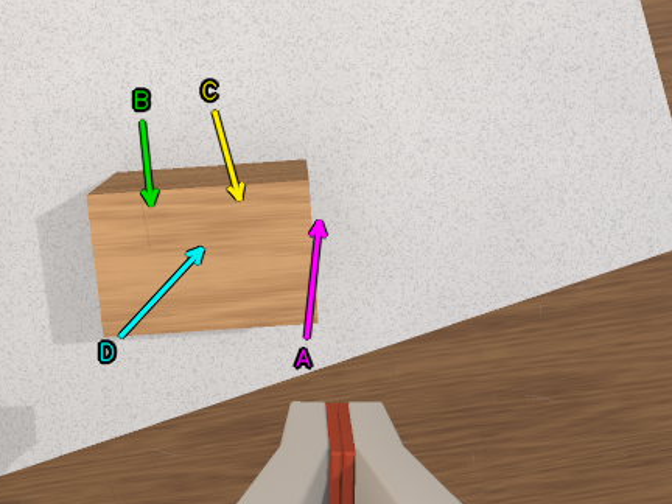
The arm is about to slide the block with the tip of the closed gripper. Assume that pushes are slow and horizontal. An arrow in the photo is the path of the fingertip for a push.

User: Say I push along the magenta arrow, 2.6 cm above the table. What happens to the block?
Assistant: It slides, and turns counterclockwise by about 40° (seen from above).

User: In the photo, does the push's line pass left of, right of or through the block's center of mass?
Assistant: Right of it

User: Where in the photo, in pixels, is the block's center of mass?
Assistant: (210, 243)

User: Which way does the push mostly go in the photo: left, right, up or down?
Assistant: up

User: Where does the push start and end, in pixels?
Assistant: From (306, 337) to (319, 222)
